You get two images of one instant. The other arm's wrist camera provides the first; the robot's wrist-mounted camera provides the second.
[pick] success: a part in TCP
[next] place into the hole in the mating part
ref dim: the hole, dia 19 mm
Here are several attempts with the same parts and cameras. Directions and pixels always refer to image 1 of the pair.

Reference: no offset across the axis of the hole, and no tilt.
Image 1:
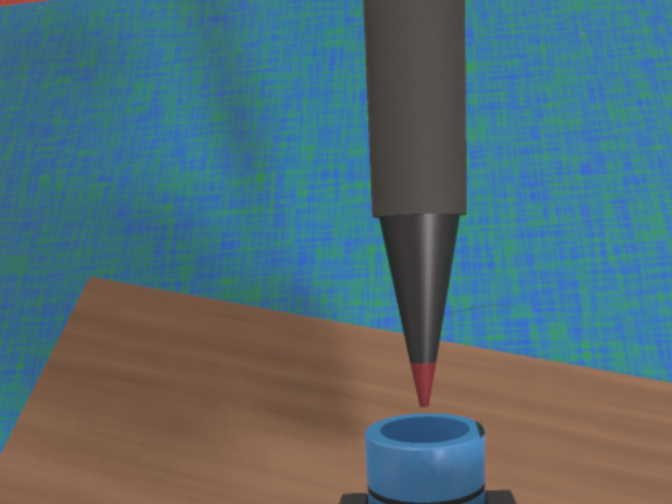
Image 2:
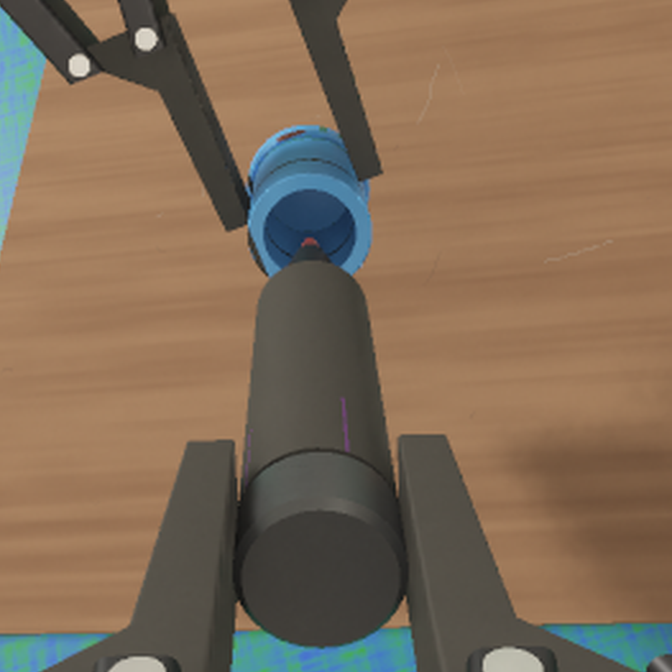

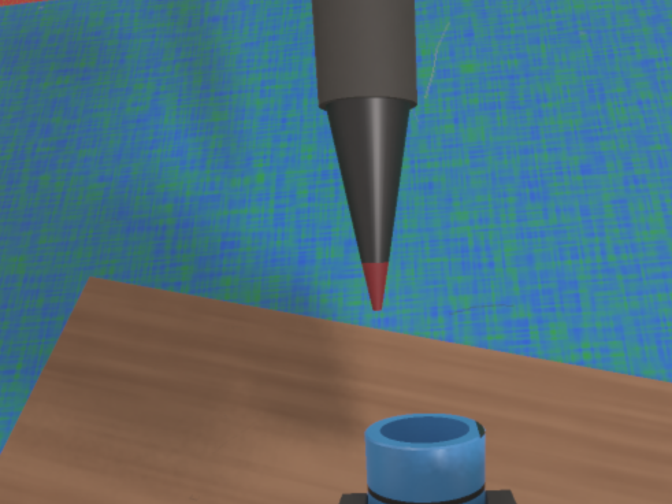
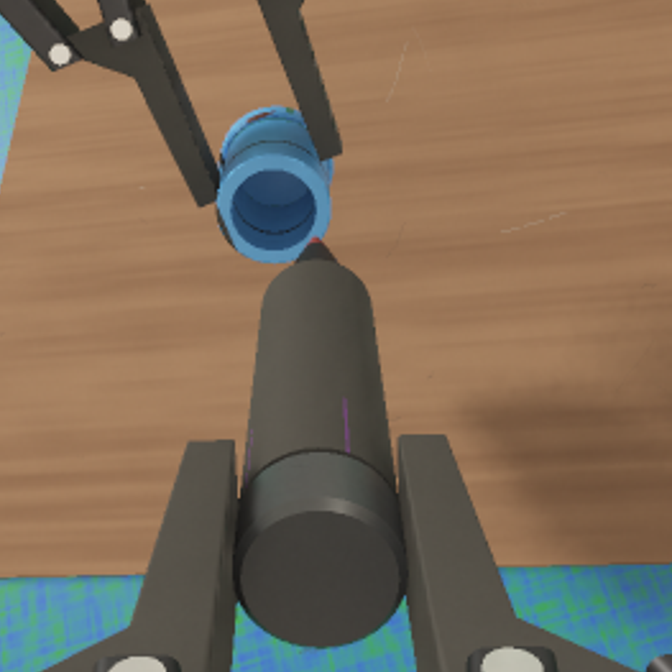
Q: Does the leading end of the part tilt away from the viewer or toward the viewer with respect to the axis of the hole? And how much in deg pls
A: Away, 2°

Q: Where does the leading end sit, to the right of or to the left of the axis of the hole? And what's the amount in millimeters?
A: Left, 9 mm

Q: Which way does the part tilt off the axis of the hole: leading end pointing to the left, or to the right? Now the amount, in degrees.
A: 0°

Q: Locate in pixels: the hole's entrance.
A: (424, 428)

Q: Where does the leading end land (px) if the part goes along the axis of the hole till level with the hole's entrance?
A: (382, 428)
